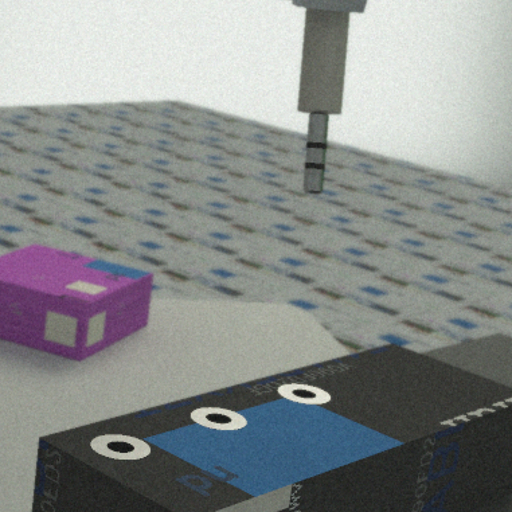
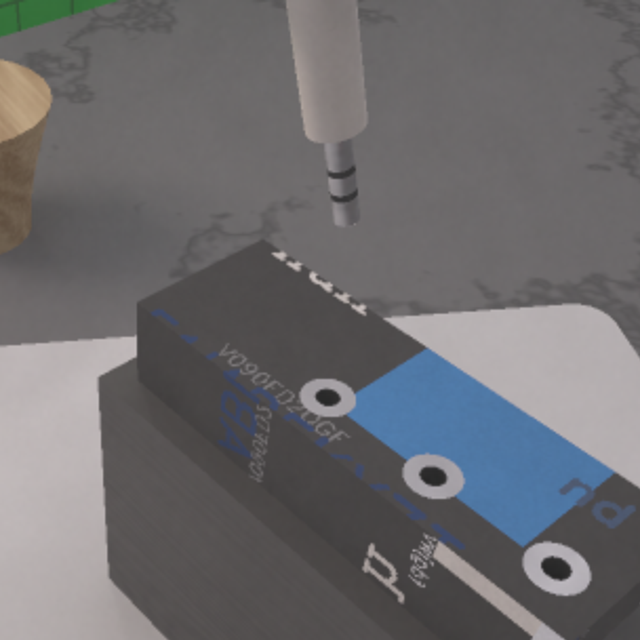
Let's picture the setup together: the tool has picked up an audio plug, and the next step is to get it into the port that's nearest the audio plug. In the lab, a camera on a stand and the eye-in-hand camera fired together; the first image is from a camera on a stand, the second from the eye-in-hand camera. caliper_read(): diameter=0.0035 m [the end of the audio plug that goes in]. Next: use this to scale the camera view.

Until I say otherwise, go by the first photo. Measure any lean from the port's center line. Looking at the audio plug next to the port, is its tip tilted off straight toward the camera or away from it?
Its tip is tilted off toward the camera.
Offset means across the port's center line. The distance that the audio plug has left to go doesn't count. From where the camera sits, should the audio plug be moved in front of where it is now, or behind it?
in front
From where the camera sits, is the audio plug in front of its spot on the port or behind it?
behind
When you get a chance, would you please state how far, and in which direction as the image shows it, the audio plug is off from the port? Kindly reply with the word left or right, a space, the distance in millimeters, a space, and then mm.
left 4 mm
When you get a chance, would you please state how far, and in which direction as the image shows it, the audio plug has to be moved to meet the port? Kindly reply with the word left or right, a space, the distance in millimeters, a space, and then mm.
right 4 mm
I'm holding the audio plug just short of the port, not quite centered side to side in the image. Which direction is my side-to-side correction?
Rightward.
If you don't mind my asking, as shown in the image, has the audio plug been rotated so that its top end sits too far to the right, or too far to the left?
Its top end sits 4° too far to the left.
